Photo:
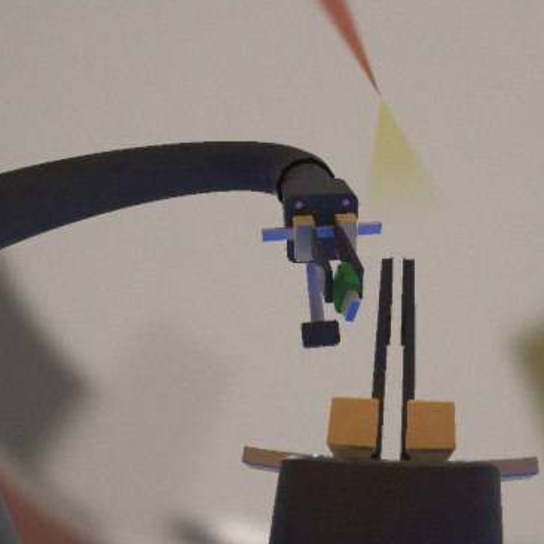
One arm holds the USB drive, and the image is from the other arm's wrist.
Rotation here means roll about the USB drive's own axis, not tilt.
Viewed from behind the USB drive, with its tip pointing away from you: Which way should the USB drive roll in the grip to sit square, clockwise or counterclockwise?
Clockwise
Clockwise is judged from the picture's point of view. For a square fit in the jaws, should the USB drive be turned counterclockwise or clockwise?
Counterclockwise
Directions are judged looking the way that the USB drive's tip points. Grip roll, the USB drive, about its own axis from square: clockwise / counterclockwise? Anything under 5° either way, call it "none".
Counterclockwise
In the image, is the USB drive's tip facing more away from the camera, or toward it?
Toward
